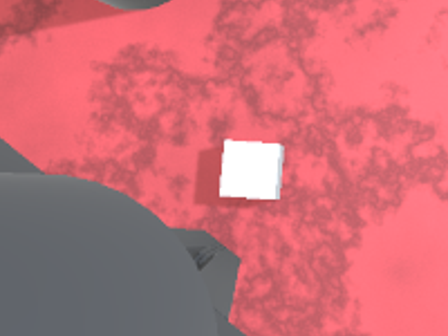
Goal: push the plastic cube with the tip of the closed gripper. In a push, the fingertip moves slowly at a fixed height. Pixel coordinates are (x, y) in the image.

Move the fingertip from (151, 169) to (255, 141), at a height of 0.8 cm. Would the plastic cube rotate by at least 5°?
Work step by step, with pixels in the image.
In the image, it goes mostly right.
The center of mass is at (253, 170).
The push's line passes above the center of mass.
Pushing right, above the center of mass, turns it clockwise.
Answer: Yes.
